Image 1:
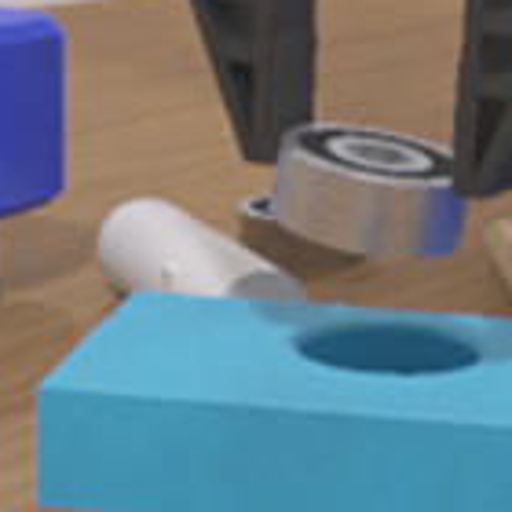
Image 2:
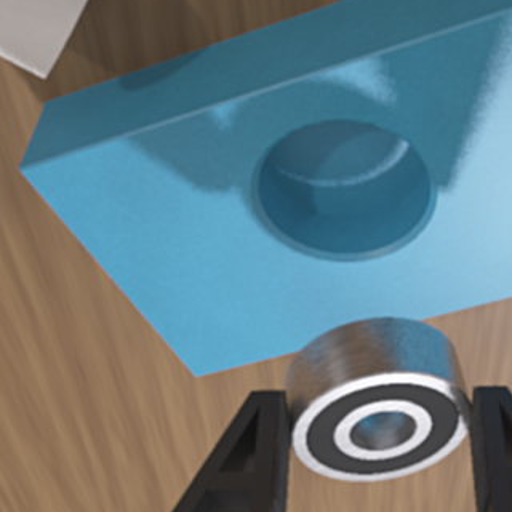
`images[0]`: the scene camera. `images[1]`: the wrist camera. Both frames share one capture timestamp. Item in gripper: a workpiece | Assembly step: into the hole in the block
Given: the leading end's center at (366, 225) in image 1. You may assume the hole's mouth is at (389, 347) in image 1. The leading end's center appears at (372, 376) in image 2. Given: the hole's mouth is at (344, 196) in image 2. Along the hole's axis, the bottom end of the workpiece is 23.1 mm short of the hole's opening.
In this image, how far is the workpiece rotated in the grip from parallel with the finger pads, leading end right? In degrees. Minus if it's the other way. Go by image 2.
-8
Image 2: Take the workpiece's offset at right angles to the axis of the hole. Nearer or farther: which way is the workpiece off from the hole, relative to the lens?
Farther
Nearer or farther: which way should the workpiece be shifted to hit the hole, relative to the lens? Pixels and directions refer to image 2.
Nearer
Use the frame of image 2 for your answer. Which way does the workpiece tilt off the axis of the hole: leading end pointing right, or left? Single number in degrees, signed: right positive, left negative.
-9
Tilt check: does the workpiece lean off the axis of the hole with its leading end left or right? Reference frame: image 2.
left
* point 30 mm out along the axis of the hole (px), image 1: (399, 156)
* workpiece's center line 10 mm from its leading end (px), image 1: (378, 158)
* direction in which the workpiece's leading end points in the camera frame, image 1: [-0.20, 0.92, 0.33]
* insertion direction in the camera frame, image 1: [-0.06, 0.96, 0.28]
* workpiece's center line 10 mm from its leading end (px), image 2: (382, 427)
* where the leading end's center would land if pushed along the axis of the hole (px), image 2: (372, 273)
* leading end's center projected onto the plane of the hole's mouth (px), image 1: (359, 379)
